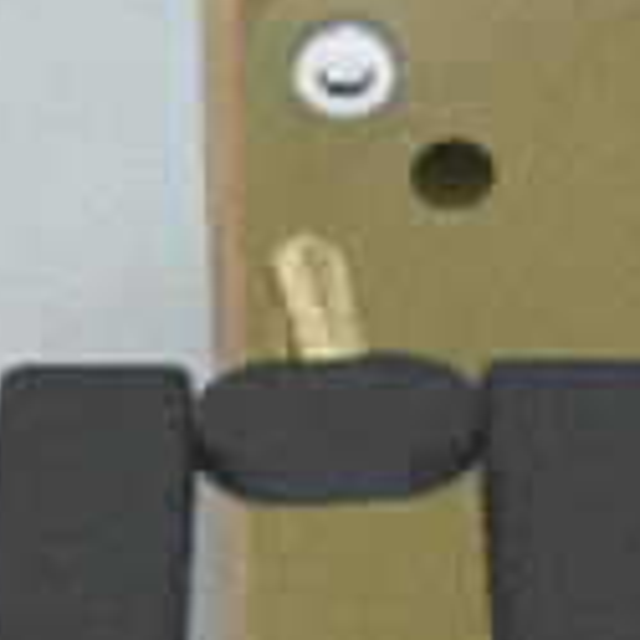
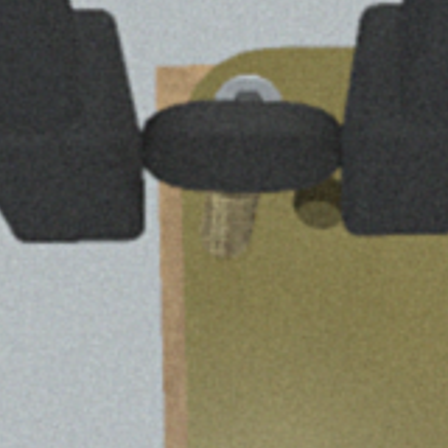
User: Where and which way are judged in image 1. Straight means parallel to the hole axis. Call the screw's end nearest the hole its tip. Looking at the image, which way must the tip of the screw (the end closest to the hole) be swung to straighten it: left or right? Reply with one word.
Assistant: right
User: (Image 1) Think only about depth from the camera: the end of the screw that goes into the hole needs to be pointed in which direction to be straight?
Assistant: Toward the camera
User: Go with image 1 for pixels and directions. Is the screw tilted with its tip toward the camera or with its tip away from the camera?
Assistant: It's tilted 7.1° with its tip away from the camera.
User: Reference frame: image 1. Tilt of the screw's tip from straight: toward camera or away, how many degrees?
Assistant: Away, 7.1°
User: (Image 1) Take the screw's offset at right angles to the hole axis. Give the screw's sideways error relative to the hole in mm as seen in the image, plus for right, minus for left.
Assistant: -7.7 mm
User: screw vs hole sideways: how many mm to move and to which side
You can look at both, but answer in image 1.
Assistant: 7.7 mm, right
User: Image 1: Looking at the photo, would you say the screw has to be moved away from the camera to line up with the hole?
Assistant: No
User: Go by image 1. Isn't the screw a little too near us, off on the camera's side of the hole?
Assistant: No
